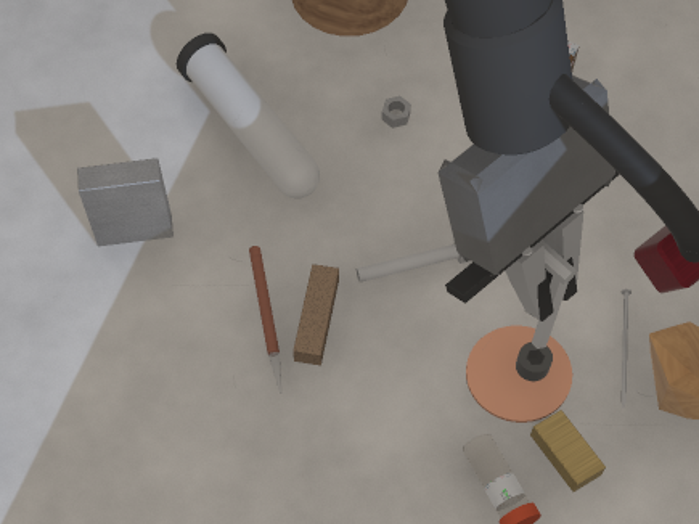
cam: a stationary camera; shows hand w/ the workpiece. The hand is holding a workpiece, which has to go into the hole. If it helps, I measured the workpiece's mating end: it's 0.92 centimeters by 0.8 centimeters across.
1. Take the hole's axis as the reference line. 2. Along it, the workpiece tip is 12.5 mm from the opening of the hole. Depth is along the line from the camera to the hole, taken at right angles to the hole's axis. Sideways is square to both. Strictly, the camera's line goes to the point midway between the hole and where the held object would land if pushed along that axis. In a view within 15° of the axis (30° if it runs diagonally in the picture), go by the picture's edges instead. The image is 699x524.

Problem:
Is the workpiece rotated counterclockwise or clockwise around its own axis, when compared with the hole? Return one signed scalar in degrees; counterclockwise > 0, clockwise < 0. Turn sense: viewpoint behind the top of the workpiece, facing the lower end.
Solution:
7.8

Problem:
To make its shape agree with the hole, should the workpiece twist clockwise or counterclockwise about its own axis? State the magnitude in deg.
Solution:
Clockwise, 7.8°

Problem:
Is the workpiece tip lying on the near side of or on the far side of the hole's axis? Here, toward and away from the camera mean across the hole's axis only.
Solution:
Far side
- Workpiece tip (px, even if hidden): (539, 341)
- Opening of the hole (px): (535, 356)
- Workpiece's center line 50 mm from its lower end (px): (554, 297)
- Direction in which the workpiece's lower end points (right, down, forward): [0.06, 0.38, 0.92]
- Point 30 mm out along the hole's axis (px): (543, 332)
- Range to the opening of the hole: 69.3 cm
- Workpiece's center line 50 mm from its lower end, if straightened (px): (554, 297)
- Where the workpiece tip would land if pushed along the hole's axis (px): (536, 352)
